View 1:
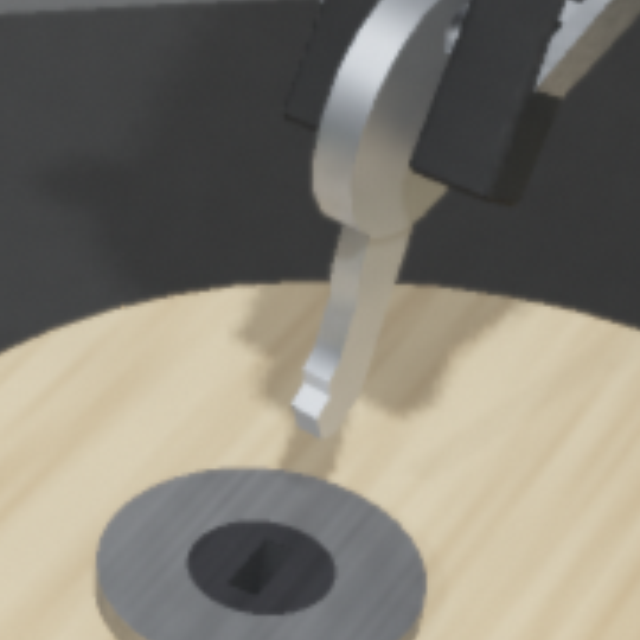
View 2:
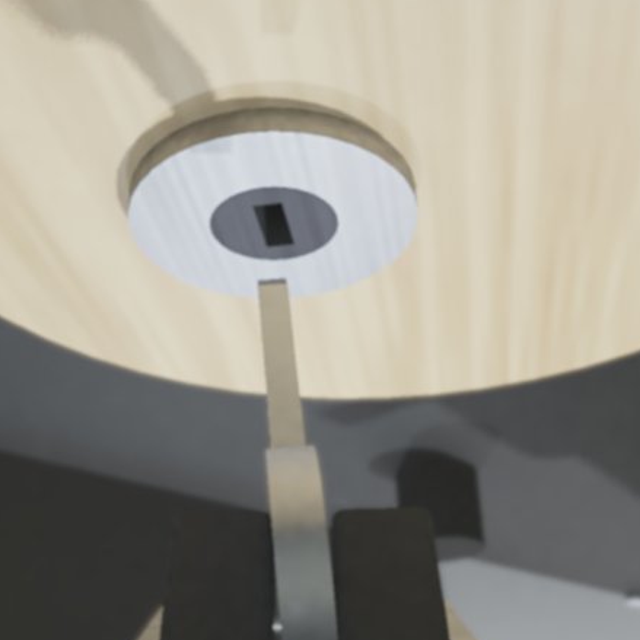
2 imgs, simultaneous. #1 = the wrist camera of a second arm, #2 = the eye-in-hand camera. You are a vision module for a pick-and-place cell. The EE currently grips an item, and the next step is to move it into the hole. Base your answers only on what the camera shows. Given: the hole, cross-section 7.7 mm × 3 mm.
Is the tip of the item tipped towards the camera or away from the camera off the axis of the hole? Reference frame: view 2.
away
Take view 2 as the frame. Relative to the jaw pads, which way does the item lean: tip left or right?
left
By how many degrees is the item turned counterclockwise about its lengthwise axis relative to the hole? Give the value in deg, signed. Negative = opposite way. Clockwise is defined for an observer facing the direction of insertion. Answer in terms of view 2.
-9
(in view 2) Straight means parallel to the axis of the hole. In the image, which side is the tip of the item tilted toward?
Left
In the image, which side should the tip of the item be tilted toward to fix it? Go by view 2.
Right
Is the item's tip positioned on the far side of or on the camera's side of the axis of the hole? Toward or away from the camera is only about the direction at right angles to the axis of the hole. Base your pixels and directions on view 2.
camera's side
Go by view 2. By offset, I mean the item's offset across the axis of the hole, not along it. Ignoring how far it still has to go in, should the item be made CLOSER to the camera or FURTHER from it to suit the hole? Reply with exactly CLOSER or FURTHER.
FURTHER
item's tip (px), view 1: (316, 429)
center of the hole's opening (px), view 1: (261, 567)
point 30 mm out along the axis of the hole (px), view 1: (296, 279)
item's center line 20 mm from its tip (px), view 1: (377, 224)
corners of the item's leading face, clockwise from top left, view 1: (297, 426), (310, 418), (335, 432), (321, 440)
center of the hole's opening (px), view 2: (274, 225)
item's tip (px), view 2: (271, 286)
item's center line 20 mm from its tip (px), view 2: (289, 469)
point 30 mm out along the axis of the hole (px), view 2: (280, 499)
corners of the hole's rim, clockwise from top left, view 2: (252, 205), (281, 202), (294, 243), (266, 247)
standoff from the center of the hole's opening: 11 mm
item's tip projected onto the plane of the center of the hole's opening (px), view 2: (269, 186)
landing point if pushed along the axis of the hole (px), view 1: (302, 531)
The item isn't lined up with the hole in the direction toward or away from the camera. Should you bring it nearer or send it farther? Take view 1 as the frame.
Nearer
